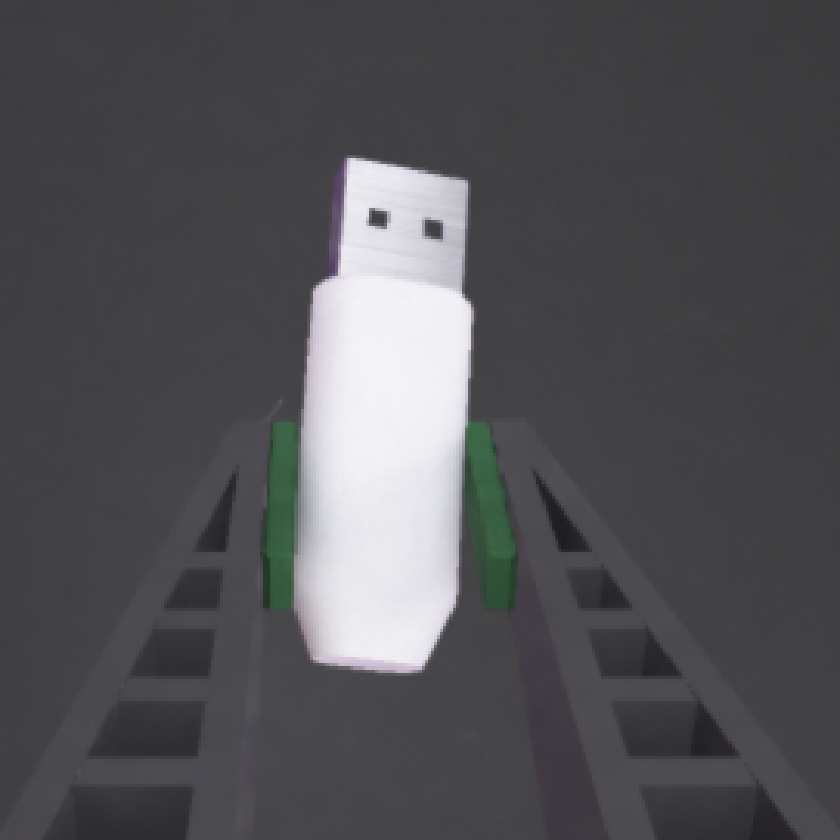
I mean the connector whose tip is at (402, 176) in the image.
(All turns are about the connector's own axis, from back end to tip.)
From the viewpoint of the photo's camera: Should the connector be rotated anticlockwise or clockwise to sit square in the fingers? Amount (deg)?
15.7° anticlockwise
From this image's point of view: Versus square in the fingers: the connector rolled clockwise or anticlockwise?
clockwise
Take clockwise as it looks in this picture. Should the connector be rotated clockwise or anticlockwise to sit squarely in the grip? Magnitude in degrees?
15.7° anticlockwise
